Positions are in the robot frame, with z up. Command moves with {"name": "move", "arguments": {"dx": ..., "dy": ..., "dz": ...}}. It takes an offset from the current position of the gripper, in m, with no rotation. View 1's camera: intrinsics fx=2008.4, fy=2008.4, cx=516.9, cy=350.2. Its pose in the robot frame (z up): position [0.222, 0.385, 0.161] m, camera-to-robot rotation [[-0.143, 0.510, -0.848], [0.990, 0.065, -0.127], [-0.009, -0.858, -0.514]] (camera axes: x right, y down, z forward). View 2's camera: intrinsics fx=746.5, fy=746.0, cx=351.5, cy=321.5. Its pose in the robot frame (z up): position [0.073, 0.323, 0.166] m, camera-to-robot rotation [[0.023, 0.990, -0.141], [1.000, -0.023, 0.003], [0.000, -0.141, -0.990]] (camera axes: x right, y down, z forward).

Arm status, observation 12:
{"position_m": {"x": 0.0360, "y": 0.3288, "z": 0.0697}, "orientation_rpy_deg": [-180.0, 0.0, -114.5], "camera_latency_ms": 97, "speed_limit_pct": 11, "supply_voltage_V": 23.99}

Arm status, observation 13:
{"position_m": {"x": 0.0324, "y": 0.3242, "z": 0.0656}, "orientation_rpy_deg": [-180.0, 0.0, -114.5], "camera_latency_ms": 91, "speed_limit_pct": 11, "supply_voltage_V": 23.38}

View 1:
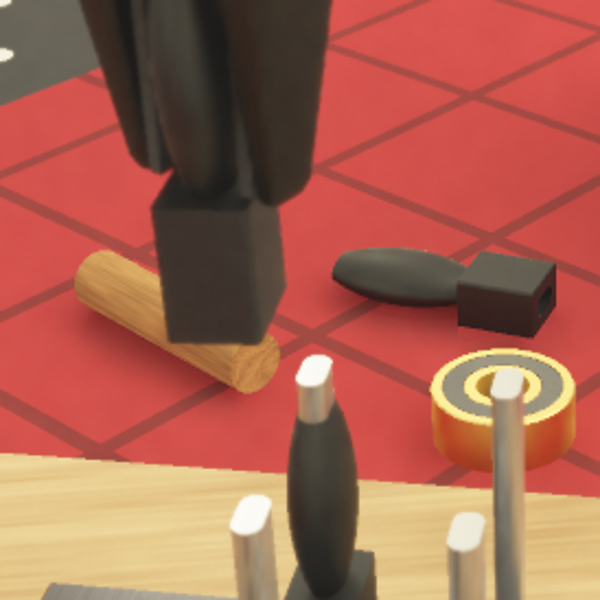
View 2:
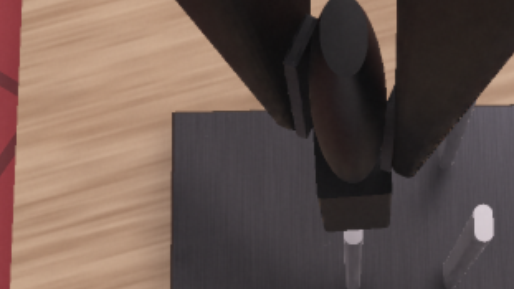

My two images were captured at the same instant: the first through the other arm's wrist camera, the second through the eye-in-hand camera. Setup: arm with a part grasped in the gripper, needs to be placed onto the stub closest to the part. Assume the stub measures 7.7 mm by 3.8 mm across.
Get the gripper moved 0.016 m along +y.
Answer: {"name": "move", "arguments": {"dx": 0.0000, "dy": 0.0160, "dz": 0.0000}}
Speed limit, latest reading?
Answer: 11%
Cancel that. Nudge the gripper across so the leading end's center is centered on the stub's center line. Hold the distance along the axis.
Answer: {"name": "move", "arguments": {"dx": -0.0015, "dy": -0.0001, "dz": 0.0000}}
